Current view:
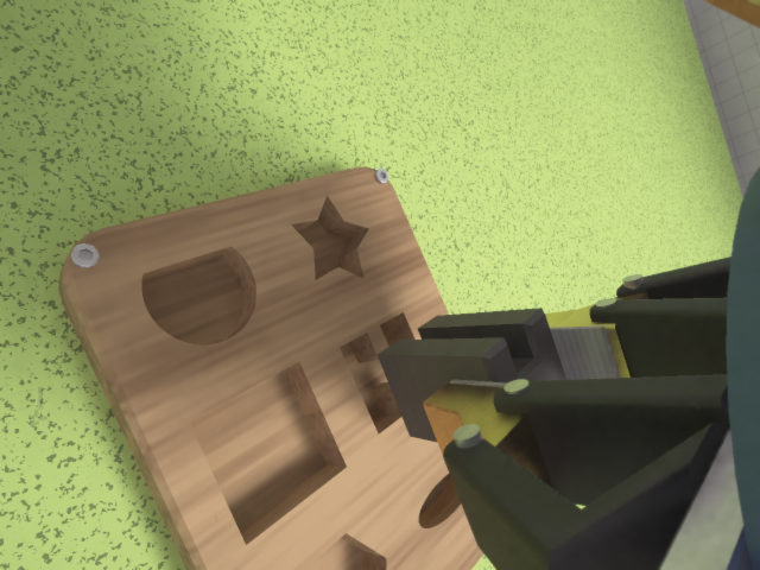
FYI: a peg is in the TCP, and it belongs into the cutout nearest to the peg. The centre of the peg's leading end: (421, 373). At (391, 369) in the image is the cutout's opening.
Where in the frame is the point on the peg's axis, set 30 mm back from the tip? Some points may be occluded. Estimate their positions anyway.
(506, 378)
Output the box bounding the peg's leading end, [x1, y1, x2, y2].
[382, 321, 455, 428]
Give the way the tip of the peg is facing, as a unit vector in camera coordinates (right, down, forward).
[-0.61, 0.10, 0.79]
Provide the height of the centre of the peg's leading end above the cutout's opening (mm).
9.3 mm
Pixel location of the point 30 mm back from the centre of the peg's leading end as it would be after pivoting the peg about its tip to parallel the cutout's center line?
(504, 361)
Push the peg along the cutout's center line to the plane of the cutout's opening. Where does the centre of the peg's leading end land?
(400, 376)
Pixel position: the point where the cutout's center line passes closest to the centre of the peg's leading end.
(411, 366)
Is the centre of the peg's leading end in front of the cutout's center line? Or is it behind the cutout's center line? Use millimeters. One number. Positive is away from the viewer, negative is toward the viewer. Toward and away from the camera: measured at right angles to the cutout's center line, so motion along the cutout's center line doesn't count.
3.1
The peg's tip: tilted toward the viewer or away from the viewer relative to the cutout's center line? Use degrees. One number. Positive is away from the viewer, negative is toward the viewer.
0.4
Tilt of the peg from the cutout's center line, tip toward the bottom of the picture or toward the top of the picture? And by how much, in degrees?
Up, 7.7°
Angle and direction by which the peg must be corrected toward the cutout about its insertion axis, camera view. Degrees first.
2.4° clockwise
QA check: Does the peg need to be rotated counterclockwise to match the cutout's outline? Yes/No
No
